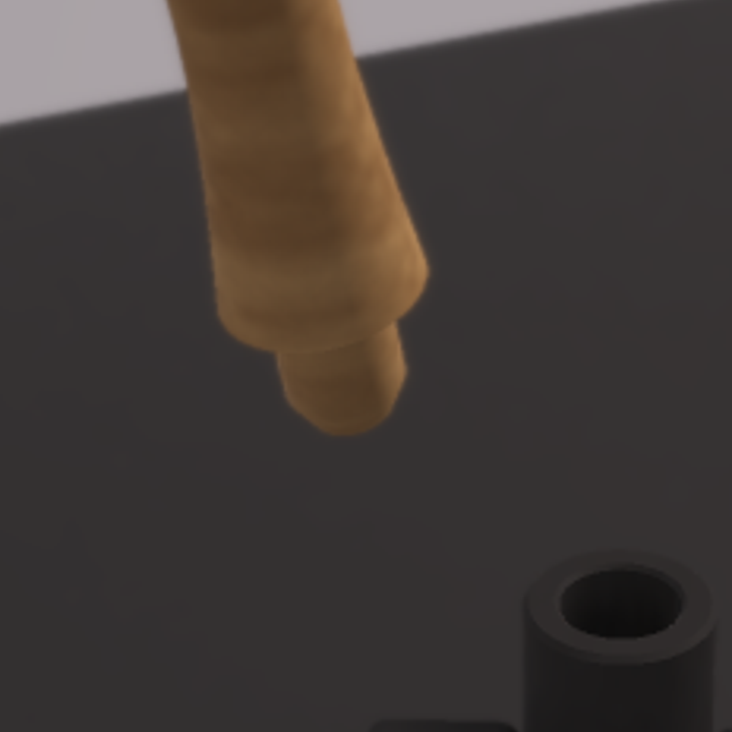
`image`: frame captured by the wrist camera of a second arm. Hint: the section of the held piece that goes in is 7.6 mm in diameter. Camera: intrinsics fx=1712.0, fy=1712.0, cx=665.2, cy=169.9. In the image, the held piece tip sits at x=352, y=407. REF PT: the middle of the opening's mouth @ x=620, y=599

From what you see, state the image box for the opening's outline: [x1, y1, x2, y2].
[559, 565, 681, 635]
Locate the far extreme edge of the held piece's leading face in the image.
x=353, y=381
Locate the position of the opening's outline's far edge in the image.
x=616, y=565
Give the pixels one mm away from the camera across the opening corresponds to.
9.1
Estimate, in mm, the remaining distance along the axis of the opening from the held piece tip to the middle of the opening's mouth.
10.7 mm
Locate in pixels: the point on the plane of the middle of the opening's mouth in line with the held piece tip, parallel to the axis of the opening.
x=357, y=553
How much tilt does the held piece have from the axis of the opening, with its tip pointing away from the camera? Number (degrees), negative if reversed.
14
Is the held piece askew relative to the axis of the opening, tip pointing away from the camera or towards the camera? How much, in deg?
Away, 14 degrees
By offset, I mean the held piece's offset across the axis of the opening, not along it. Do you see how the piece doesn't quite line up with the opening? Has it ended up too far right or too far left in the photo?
It's ended up too far left.
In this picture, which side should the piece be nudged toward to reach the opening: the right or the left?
It should be nudged toward the right.
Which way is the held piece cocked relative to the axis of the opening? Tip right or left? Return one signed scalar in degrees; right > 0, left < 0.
7
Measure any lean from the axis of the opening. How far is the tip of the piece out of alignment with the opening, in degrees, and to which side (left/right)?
7 degrees, right
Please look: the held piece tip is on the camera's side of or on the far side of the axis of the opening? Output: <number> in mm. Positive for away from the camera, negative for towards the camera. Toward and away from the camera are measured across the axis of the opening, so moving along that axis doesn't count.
6.3
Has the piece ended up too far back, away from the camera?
Yes
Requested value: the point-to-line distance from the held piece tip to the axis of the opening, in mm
18.0 mm
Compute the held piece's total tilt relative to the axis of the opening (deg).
16 degrees
